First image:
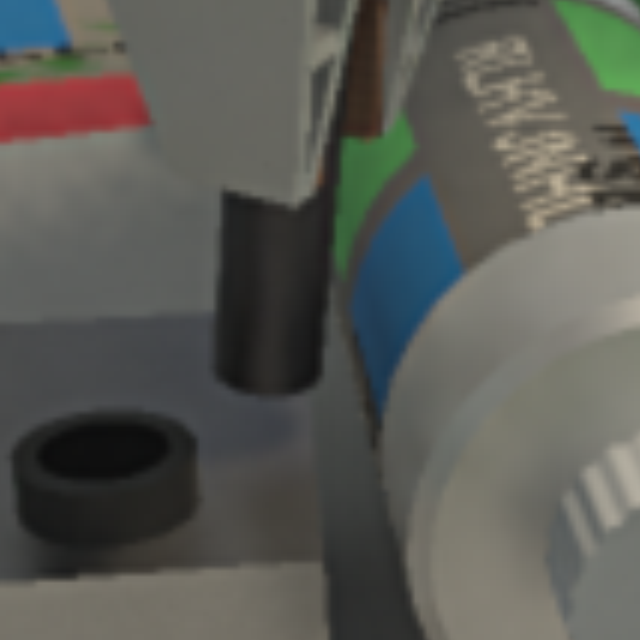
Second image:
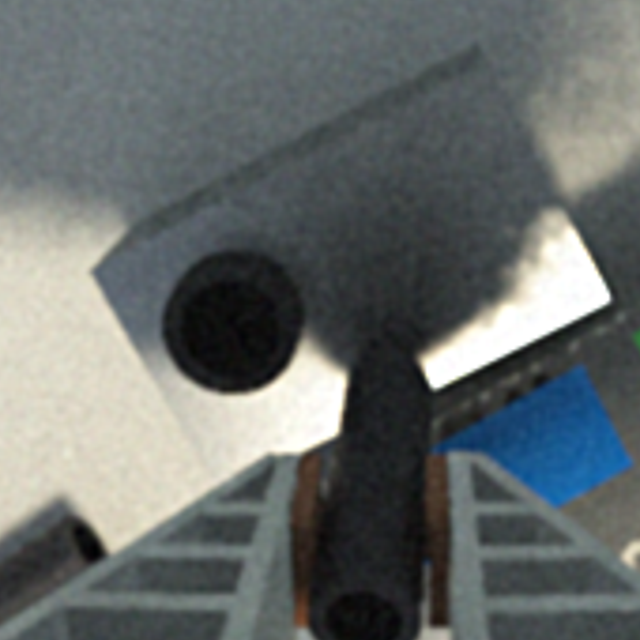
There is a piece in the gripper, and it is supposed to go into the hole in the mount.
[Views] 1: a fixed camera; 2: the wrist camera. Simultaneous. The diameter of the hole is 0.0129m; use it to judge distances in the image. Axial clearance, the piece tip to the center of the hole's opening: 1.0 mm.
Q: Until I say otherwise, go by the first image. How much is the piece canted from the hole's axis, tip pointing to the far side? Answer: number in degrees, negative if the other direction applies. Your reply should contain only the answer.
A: +6

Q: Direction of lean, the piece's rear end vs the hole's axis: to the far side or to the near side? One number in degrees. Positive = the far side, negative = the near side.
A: -6

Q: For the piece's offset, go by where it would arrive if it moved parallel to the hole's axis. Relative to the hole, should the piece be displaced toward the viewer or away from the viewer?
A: Toward the viewer

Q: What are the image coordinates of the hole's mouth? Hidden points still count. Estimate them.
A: (104,450)

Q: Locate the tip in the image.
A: (266,368)

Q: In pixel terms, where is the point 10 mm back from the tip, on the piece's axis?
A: (273,284)

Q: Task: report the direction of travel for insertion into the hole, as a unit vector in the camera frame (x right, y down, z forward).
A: [-0.03, 0.88, 0.47]

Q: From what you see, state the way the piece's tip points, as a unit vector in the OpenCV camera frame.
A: [-0.17, 0.84, 0.52]

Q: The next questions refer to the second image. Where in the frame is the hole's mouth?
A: (230,329)

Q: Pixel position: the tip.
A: (388,391)

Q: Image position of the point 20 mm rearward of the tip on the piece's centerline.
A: (379,474)

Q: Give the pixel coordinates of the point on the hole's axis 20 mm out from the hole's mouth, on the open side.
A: (206,380)

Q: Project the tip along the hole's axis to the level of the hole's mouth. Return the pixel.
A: (388,388)

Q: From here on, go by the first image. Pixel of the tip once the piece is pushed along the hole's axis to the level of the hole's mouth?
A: (267,377)
